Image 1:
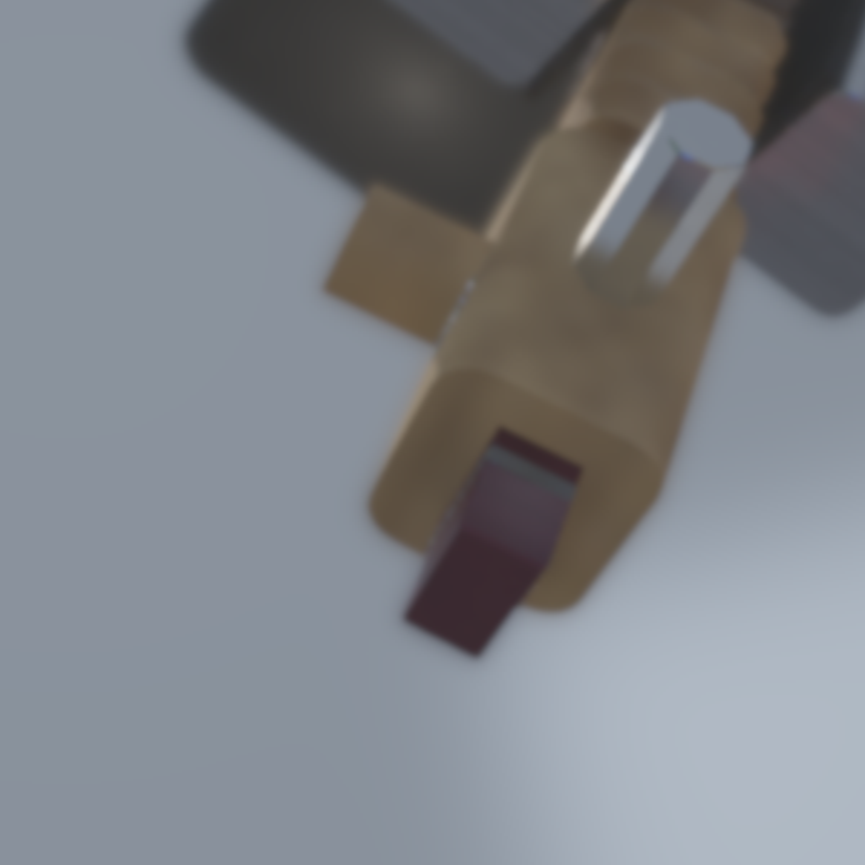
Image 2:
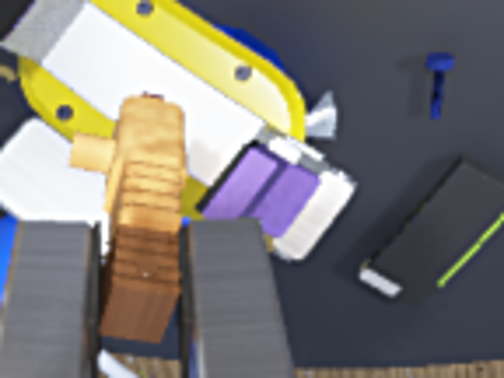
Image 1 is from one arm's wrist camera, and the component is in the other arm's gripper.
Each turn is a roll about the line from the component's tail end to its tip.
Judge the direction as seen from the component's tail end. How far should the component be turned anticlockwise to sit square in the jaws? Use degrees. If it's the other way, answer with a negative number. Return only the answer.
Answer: +12.2

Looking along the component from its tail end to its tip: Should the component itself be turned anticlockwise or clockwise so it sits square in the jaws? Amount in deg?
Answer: 12.2° anticlockwise

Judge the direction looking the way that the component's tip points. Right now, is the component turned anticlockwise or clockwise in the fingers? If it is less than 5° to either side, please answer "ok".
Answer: clockwise

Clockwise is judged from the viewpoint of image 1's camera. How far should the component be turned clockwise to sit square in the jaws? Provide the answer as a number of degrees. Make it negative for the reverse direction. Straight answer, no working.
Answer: +12.2
